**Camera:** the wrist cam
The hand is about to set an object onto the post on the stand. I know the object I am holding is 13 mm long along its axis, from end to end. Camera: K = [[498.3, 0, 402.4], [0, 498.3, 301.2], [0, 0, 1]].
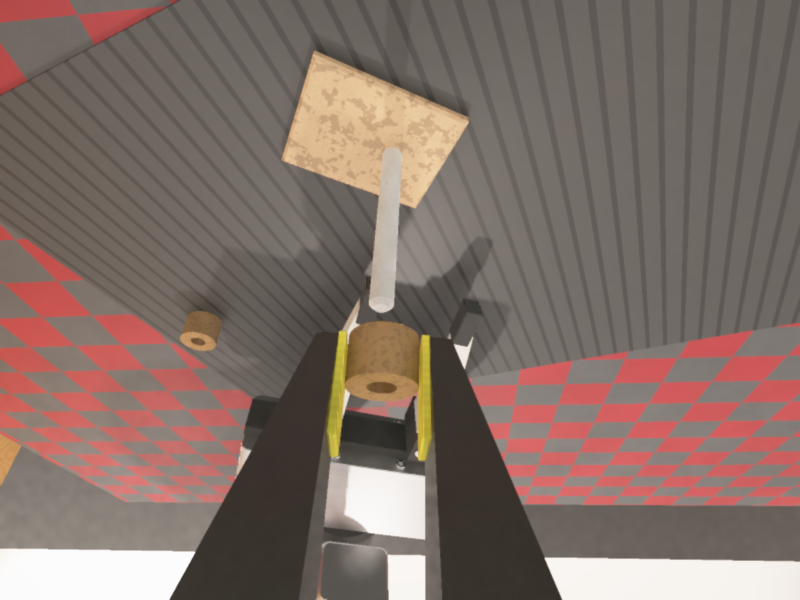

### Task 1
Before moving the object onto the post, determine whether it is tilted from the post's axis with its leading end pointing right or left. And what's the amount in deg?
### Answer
1° left

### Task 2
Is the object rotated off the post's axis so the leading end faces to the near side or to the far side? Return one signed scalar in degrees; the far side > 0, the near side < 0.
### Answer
-5

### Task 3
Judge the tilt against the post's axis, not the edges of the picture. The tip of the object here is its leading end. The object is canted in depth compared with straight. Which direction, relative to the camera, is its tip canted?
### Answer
Toward the camera

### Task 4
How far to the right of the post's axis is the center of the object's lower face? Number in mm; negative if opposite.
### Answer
1.3

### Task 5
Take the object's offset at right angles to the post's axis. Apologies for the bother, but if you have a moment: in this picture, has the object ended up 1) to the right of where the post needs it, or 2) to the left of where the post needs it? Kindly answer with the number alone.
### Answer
1

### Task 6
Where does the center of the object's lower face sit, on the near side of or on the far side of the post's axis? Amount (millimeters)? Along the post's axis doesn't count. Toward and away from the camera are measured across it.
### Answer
0.6 mm to the near side

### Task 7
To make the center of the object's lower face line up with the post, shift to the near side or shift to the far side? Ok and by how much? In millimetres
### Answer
0.6 mm to the far side

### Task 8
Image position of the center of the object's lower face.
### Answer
x=384, y=337

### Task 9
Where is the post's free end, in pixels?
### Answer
x=381, y=308

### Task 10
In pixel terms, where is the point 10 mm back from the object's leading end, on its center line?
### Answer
x=382, y=376

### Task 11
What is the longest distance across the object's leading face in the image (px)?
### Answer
70

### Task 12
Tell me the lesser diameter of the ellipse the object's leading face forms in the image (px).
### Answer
33

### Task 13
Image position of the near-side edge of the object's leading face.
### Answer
x=385, y=320

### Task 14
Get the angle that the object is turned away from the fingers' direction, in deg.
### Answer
9

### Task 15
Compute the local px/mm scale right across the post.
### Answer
3.9

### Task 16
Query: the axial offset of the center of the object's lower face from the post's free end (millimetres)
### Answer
9.3

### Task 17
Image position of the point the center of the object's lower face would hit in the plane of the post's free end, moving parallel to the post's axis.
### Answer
x=386, y=307
